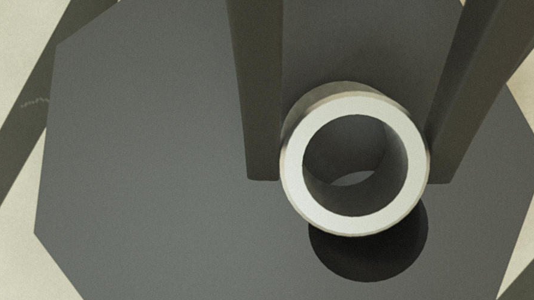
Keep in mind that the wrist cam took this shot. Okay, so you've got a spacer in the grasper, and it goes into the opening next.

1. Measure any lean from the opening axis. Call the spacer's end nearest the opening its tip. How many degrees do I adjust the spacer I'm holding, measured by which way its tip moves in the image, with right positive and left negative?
3°

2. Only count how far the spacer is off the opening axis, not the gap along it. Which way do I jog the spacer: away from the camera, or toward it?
away

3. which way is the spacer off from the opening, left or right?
left

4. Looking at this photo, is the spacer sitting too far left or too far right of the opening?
It's sitting too far left.

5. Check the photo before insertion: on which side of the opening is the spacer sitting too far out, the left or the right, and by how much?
The left, 0.6 mm
